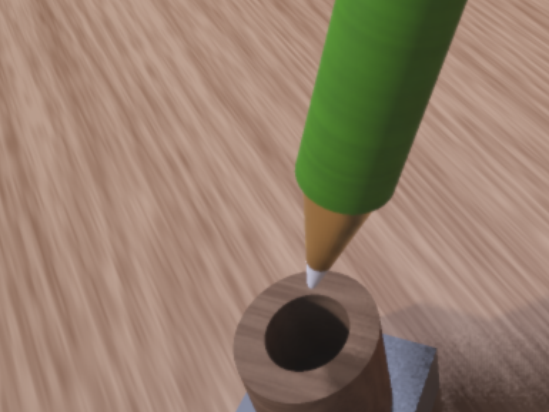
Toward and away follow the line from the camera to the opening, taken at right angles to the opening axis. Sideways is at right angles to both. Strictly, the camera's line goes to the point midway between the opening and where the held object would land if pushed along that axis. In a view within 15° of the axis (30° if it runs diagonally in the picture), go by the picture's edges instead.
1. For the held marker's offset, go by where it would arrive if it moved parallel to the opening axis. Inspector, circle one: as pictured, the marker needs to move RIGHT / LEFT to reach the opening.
Left
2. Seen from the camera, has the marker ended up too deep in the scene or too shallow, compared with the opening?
Too shallow
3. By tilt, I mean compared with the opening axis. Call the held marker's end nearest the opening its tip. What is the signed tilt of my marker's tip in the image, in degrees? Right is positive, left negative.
-18°
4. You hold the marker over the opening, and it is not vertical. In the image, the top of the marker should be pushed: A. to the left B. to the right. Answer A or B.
A
